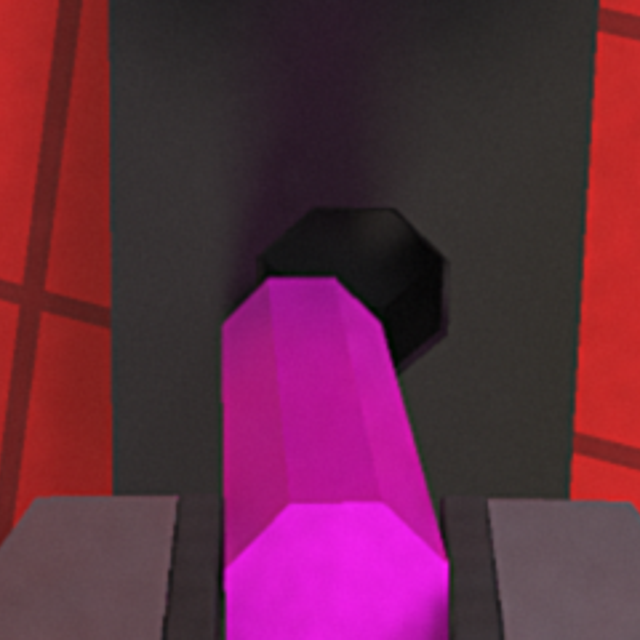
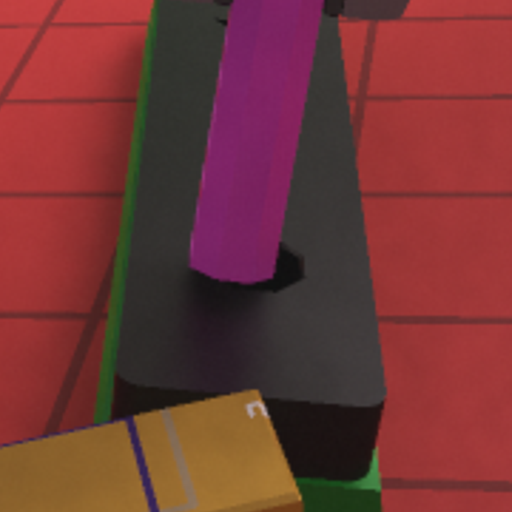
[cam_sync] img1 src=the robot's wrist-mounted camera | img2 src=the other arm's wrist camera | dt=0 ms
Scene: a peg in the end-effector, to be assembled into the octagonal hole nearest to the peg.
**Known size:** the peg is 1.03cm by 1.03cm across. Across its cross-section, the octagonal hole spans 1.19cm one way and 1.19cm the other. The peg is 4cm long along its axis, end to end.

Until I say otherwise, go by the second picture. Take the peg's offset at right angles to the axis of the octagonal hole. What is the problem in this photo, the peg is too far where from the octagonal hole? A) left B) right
A
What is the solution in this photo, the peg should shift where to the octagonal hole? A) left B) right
B
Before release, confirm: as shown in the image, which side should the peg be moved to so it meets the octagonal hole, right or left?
Right
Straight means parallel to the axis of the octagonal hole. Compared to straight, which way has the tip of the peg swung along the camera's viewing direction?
Toward the camera
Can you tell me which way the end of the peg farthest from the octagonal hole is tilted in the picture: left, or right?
Right
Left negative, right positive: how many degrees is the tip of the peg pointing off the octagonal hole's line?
-2°
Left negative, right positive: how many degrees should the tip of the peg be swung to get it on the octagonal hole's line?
2°
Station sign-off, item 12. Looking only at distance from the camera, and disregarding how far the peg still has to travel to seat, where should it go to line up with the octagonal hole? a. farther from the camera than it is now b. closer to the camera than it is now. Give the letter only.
a
